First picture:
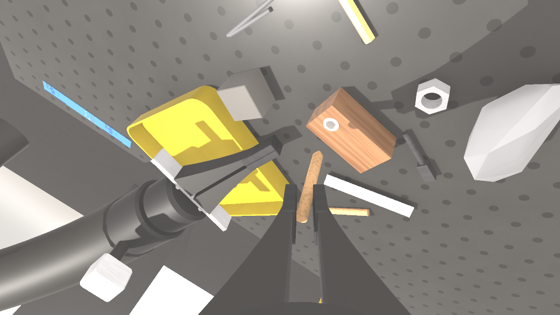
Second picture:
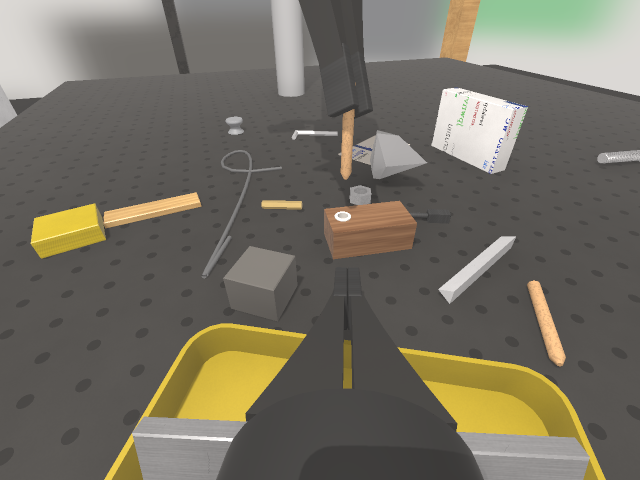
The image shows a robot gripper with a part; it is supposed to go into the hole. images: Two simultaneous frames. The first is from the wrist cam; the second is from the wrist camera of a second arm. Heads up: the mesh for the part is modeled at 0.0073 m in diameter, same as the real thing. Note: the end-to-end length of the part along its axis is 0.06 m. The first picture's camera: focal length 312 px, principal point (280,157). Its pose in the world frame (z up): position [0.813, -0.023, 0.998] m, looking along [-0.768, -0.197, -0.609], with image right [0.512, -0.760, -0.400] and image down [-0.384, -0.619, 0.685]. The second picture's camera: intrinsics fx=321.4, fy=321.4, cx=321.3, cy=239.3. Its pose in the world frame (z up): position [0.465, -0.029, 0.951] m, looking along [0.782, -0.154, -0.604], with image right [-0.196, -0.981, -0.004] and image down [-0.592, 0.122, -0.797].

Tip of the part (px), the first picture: (318,152)
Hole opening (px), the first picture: (330,125)
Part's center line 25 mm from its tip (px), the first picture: (312,176)
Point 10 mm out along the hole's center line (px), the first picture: (326,133)
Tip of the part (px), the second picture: (345,178)
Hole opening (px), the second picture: (342,215)
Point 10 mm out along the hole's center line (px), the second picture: (343,204)
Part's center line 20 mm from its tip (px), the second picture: (346,149)
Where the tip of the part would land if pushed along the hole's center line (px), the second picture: (343,215)
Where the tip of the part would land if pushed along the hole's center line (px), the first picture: (331,125)
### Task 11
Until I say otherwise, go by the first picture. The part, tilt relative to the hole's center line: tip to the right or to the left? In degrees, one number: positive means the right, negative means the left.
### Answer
-7
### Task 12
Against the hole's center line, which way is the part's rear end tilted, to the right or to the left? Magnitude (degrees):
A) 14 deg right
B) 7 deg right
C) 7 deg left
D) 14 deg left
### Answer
B
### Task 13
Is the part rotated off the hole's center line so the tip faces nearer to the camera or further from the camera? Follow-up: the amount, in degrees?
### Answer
9 deg further
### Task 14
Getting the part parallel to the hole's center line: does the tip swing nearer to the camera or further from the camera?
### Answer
Nearer
